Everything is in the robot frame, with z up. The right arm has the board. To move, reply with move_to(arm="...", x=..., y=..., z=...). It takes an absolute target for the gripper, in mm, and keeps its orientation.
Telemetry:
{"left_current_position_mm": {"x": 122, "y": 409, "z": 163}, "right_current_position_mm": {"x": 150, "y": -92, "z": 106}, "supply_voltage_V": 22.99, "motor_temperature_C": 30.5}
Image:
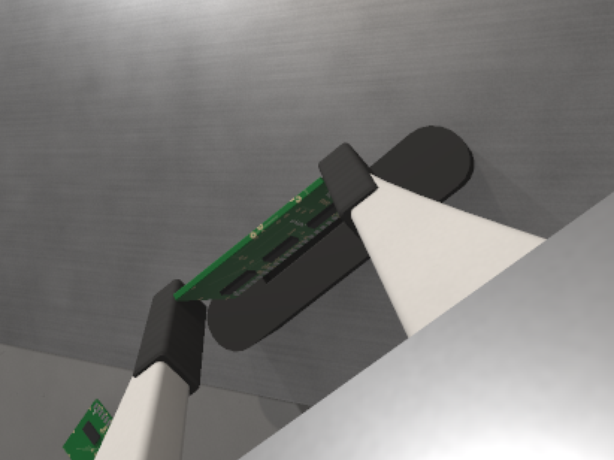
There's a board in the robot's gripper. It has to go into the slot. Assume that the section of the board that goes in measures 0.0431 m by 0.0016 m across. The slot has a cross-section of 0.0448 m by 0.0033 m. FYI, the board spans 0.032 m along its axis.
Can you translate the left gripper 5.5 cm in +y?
move_to(arm="left", x=122, y=464, z=163)
